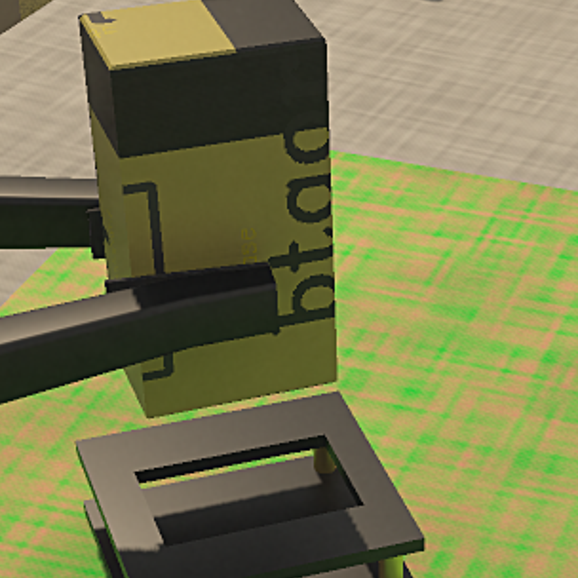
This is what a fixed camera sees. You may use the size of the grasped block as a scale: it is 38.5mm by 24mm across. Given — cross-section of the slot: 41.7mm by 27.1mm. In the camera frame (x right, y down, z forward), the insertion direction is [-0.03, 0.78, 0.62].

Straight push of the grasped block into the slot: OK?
No. Move the grasped block 2.6 mm to the right and 1.4 mm nearer to the camera. Then push it straight in.

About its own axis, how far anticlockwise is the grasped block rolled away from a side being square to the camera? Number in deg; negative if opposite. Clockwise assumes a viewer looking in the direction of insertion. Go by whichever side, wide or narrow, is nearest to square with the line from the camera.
13.8

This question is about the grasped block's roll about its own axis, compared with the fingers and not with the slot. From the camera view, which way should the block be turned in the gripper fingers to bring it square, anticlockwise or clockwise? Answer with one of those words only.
clockwise

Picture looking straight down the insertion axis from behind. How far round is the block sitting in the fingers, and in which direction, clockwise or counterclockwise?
6.4° counterclockwise
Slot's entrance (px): (248, 488)
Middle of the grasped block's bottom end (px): (226, 370)
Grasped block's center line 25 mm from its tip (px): (218, 260)
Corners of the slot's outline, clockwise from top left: (134, 472), (324, 434), (364, 505), (165, 546)
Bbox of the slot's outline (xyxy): [134, 434, 364, 546]
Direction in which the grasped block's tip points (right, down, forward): [-0.03, 0.78, 0.62]
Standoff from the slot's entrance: 28.4 mm
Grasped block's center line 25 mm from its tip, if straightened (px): (218, 260)
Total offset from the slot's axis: 3.0 mm
